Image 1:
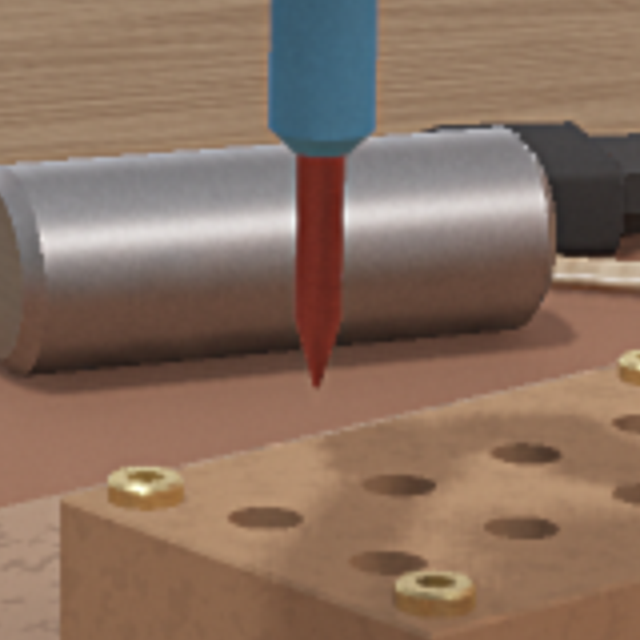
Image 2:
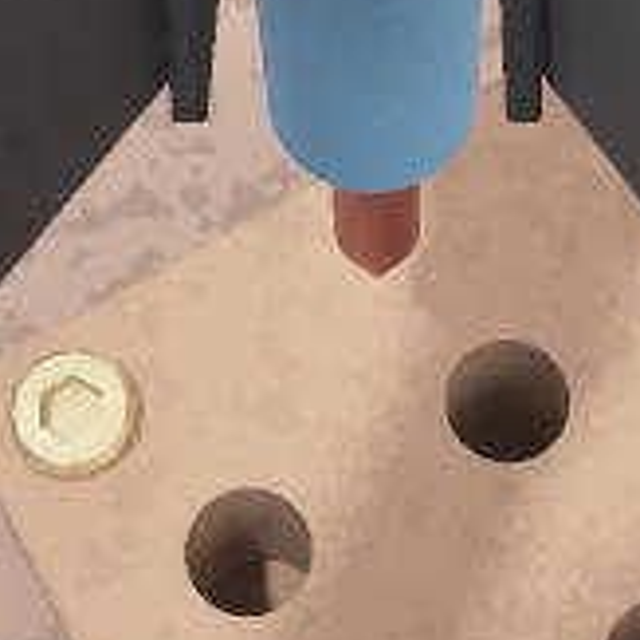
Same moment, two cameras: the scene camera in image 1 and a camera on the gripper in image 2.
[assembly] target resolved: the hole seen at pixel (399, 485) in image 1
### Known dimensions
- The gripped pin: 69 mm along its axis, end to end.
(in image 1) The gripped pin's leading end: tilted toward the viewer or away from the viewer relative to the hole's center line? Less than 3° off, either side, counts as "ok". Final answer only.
ok
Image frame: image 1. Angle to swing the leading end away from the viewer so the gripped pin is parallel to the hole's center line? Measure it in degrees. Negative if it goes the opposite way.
0
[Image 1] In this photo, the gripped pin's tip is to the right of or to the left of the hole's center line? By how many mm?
7.7 mm left
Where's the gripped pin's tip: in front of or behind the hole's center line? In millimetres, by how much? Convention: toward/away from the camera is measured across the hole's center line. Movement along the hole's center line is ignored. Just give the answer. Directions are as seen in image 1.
2.8 mm behind
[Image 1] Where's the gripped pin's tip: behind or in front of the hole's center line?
behind
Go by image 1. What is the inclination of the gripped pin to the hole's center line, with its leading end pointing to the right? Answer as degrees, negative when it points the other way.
0
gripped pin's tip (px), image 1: (316, 387)
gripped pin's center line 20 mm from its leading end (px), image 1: (320, 170)
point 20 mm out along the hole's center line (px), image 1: (404, 270)
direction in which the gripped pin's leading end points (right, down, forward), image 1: [-0.03, 0.93, 0.36]
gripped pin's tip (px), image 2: (378, 271)
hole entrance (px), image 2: (507, 400)
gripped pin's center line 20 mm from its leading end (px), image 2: (373, 125)
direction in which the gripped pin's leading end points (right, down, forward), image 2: [0.01, 0.48, 0.88]
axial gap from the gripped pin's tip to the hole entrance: 8.2 mm
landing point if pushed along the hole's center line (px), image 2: (380, 322)
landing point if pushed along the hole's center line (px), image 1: (315, 474)
